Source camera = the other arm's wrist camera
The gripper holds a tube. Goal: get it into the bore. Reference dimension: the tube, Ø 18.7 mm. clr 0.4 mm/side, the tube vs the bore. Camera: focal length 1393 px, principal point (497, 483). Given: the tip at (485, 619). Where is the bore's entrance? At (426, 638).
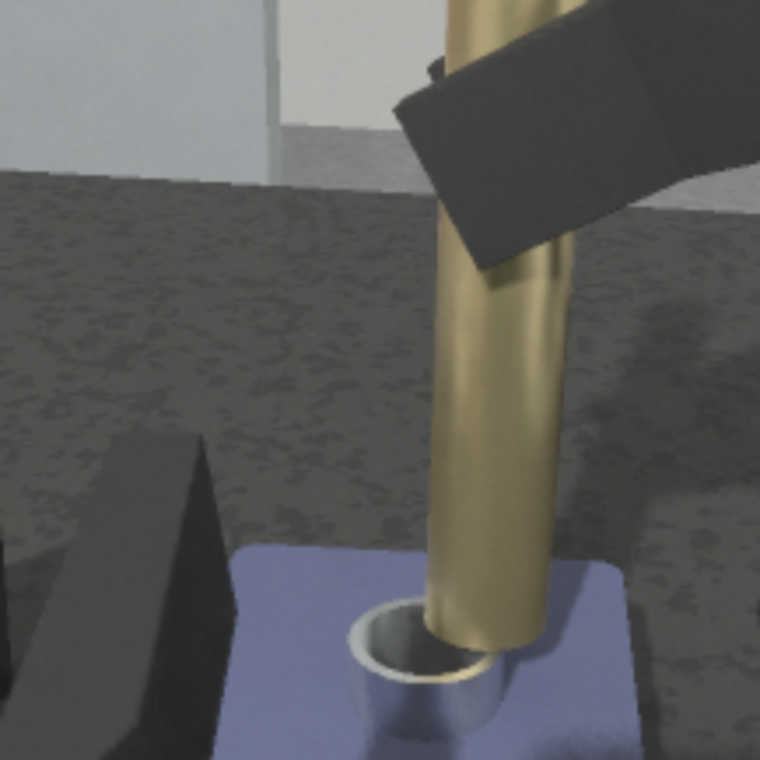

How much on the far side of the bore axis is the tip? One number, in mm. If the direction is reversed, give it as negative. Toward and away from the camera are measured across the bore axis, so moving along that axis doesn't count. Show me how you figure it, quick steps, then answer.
Tip at (485, 619), bore at (426, 638)
Gap along the axis ≈ 0.7 mm
Pushed straight in, it lands at (485, 623)
Its miss has a component of 16.9 px farther from the camera
Scale that way ≈ 3.62 px/mm
Offset = 16.9 / 3.62 = 4.7 mm
Answer: 4.7
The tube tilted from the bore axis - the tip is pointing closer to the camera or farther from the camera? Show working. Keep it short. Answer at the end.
If it were straight, the tube would be seen about 57° from end-on
It's seen about 61° from end-on
Its upper end leans 61 - 57 = 4° farther from the camera, so its tip points closer to the camera
Answer: Closer
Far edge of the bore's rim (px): (429, 603)
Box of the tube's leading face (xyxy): [424, 590, 546, 650]
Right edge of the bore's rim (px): (491, 640)
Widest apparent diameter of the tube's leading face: 122 px
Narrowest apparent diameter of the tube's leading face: 59 px
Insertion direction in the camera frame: [-0.05, 0.89, 0.45]
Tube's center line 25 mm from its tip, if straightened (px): (492, 473)
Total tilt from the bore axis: 3 degrees
